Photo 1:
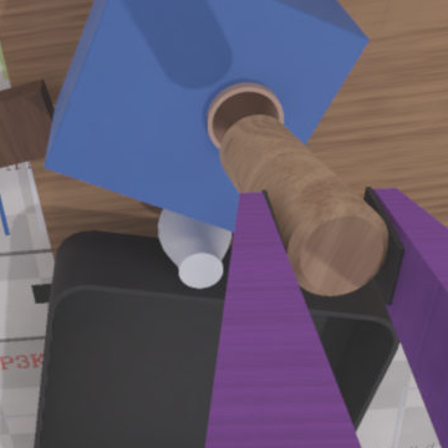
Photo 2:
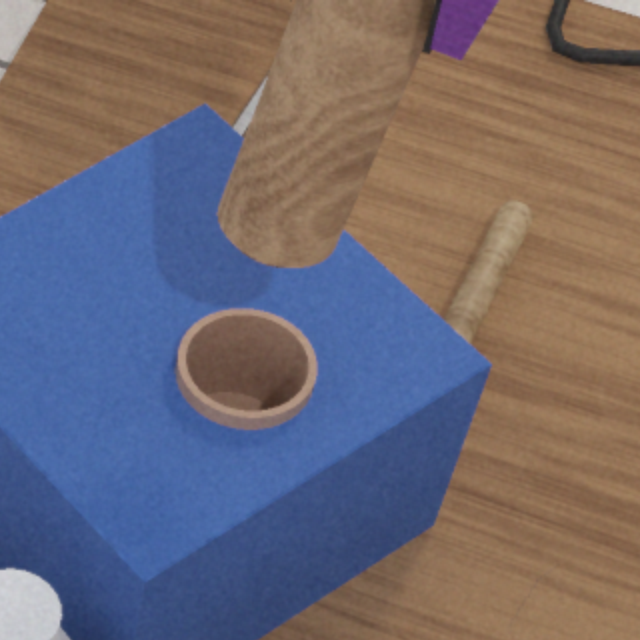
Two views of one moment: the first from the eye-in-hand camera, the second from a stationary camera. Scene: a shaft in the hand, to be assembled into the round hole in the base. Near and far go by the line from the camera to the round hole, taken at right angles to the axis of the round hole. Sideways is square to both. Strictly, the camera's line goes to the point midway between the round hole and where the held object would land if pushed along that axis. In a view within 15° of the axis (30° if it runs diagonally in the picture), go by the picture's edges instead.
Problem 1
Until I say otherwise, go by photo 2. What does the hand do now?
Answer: Tilt the shaft's tail end 8° to the left and 9° toward the viewer, pivoting on its tip. Move the shaft 5.6 mm toward the viewer. Then slide it straight in.
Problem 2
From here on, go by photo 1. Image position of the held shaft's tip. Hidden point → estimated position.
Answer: (253, 148)
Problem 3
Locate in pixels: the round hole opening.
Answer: (245, 122)
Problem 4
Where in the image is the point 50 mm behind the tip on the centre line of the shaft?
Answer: (311, 218)
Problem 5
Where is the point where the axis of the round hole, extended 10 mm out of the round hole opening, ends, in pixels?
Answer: (250, 137)
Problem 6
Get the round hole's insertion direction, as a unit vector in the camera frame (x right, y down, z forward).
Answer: [0.00, -0.58, 0.82]
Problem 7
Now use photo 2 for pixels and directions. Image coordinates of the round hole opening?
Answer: (247, 362)
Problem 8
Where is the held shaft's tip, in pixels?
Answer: (273, 234)
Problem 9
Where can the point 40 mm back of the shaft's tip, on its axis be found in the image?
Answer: (353, 39)
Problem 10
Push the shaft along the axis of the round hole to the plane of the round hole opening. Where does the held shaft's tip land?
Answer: (250, 337)
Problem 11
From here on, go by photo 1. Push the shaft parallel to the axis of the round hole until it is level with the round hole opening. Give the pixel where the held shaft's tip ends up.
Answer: (240, 107)
